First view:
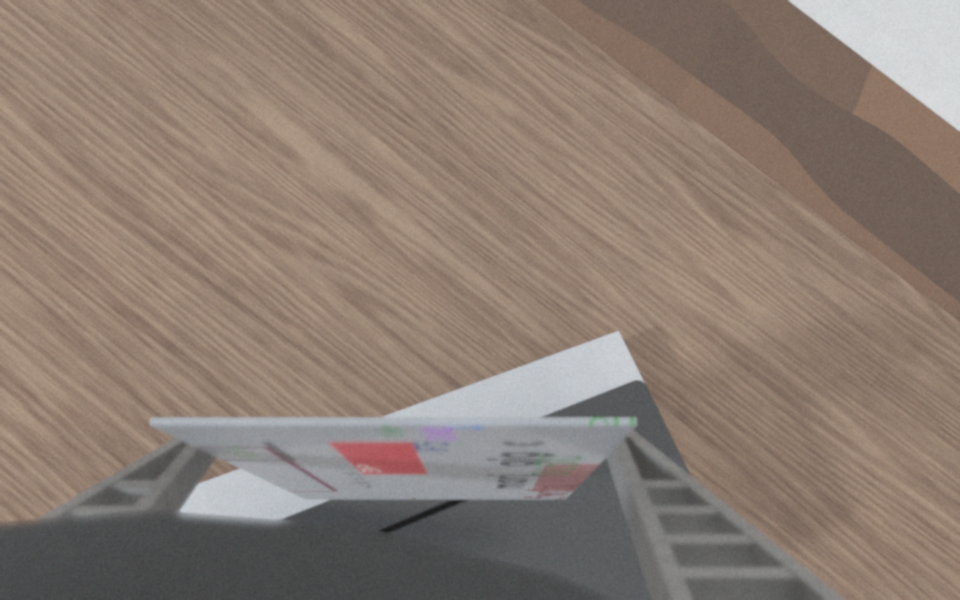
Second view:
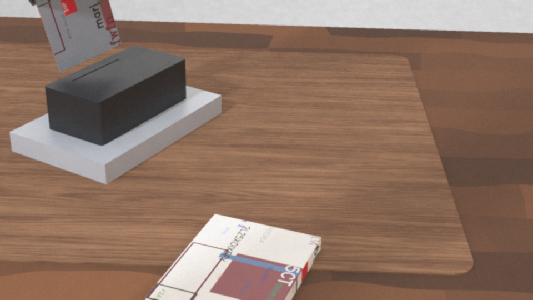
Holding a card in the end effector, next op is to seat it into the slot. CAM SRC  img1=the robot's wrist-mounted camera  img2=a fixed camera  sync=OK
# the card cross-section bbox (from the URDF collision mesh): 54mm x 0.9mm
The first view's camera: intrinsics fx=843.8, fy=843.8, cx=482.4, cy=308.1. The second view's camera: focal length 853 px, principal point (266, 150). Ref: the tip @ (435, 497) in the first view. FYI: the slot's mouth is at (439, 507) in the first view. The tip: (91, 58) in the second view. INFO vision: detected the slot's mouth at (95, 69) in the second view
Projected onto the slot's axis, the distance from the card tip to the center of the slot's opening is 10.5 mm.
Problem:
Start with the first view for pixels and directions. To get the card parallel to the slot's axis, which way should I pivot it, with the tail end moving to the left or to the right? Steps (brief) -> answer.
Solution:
Tip at (435, 497)
50 mm back along its center line: (417, 464)
If it were straight, that would be at (497, 438)
The difference has a component of 77.3 px to the left
At about 6.39 px/mm, that's 77.3 / 6.39 = 12.1 mm
Its tail end leans asin(12.1 / 50) = 14° that way, so its tip points to the right
Answer: right
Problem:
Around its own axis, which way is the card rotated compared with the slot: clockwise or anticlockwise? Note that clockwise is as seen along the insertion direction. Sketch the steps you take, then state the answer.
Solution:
Across its tip, its midline runs from (311, 497) to (558, 497)
Matched to the slot, that would run from (319, 548) to (547, 447)
So it's rolled about 24° clockwise
Answer: clockwise
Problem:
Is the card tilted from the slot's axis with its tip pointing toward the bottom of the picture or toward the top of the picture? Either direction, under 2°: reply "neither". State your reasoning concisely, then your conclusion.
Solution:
Tip at (435, 497)
50 mm back along its center line: (417, 464)
If it were straight, that would be at (497, 438)
The difference has a component of 28.2 px toward the bottom of the picture
At about 6.44 px/mm, that's 28.2 / 6.44 = 4.4 mm
Its tail end leans asin(4.4 / 50) = 5° that way, so its tip points toward the top of the picture
Answer: up
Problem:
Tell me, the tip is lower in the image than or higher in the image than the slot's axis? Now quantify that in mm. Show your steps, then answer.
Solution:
Tip at (435, 497), slot at (439, 507)
Gap along the axis ≈ 10.5 mm
Pushed straight in, it lands at (425, 505)
Its miss has a component of 1.4 px toward the top of the picture
Scale that way ≈ 4.62 px/mm
Offset = 1.4 / 4.62 = 0.3 mm
Answer: higher, 0.3 mm
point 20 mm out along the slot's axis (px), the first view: (459, 490)
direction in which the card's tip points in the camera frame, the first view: [0.00, 0.31, 0.95]
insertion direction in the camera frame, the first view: [-0.24, 0.38, 0.89]
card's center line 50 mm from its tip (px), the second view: (73, 2)
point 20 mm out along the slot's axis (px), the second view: (94, 45)
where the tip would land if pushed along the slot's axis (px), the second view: (92, 70)
